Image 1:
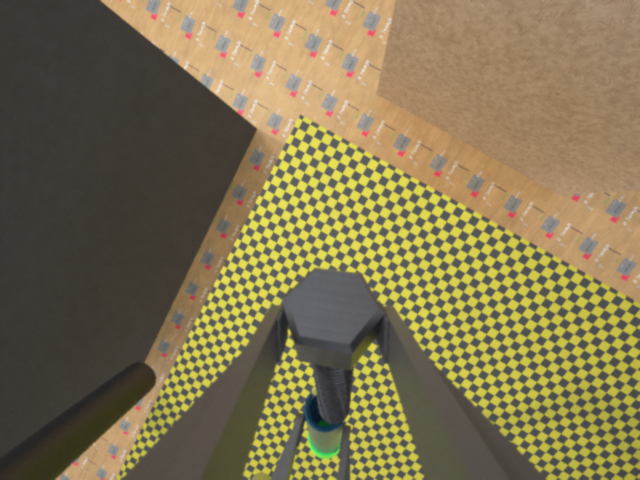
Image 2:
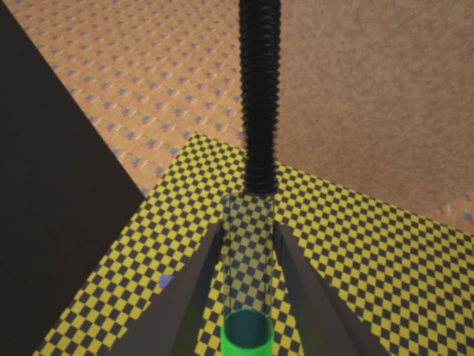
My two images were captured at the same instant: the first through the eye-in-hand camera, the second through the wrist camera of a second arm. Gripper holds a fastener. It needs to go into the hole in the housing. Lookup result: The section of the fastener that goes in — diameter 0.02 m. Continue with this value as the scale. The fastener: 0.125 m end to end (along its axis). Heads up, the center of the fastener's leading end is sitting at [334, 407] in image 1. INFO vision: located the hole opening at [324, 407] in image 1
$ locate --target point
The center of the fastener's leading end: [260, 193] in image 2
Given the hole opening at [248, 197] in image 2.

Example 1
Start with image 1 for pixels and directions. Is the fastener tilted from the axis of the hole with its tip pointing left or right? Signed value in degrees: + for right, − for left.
+1
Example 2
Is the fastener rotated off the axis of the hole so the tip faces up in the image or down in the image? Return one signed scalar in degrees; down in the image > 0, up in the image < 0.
0
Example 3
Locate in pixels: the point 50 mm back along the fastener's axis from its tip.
[333, 380]
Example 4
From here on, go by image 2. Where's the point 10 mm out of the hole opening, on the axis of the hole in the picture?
[248, 178]
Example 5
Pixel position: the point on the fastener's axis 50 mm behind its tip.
[259, 93]
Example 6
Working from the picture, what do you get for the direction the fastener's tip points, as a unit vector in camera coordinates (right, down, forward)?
[0.02, 0.99, 0.16]
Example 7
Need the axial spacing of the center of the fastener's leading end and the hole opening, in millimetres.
2.0 mm
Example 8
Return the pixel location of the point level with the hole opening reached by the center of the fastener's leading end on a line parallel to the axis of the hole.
[260, 196]
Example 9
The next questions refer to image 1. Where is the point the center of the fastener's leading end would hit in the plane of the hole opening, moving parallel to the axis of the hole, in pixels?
[334, 408]
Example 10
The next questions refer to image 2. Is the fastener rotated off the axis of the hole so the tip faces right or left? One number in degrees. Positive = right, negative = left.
+1
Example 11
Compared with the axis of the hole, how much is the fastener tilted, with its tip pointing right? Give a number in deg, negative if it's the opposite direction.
+1
